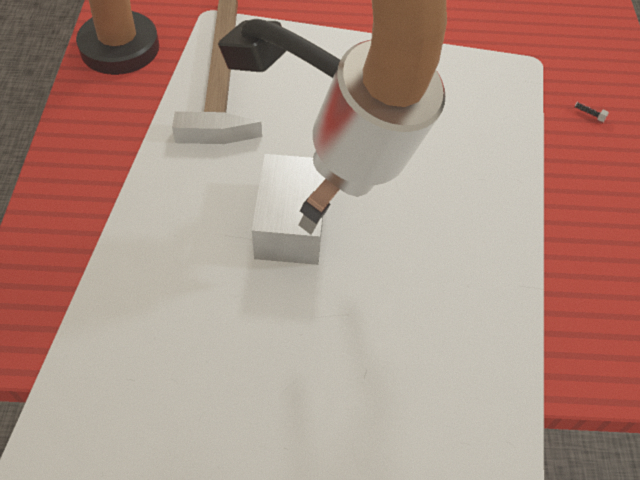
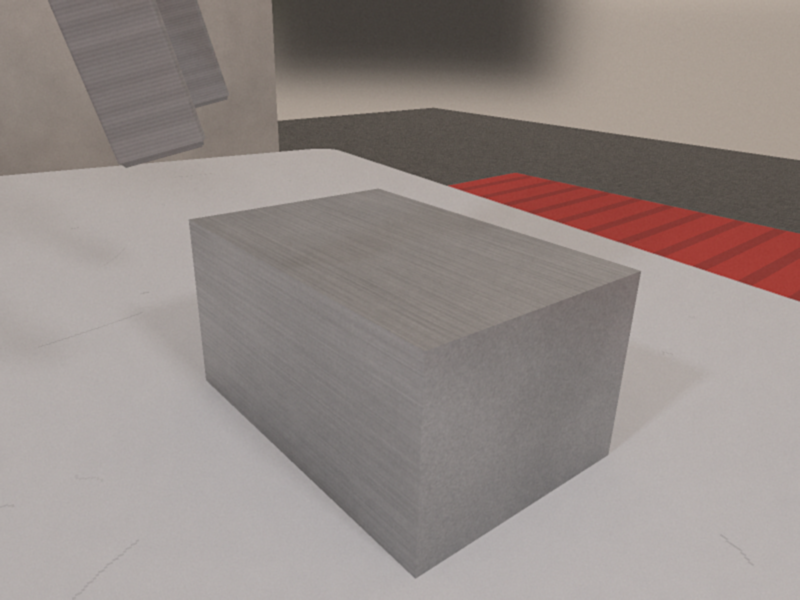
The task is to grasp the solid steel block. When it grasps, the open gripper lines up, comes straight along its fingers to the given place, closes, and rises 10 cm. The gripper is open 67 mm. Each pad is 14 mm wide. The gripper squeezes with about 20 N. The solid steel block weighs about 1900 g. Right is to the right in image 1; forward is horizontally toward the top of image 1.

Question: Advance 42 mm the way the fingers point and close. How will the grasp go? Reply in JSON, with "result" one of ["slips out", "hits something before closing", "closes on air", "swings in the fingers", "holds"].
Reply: {"result": "slips out"}
